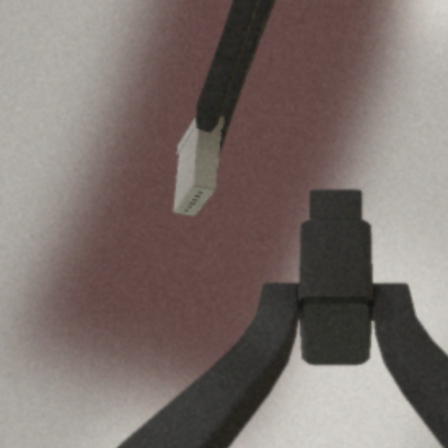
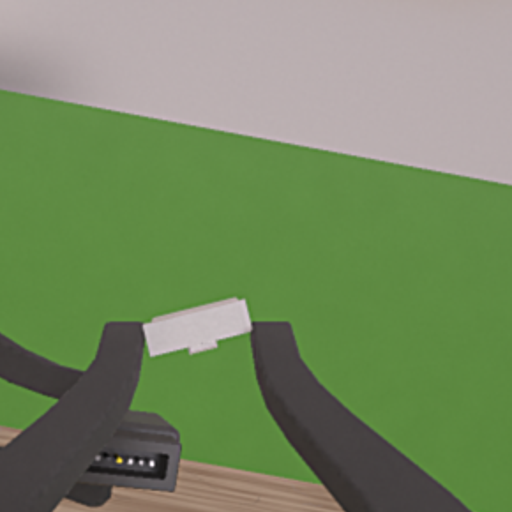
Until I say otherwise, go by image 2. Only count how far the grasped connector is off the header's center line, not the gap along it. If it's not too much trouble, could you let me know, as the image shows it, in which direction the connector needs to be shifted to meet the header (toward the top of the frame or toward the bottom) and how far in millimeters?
Toward the bottom of the frame, 26.3 mm
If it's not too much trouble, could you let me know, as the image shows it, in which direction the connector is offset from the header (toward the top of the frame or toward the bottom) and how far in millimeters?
Toward the top of the frame, 26.3 mm
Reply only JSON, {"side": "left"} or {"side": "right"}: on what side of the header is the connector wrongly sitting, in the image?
{"side": "right"}
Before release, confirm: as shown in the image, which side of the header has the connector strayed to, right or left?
Right
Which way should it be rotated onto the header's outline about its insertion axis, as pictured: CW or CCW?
CW
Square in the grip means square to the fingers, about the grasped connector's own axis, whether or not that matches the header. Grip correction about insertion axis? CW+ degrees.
+13.9°
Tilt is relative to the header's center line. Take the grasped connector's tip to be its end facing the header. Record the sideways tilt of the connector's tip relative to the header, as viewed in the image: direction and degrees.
Right, 14.4°
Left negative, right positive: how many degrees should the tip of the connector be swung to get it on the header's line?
-14.4°
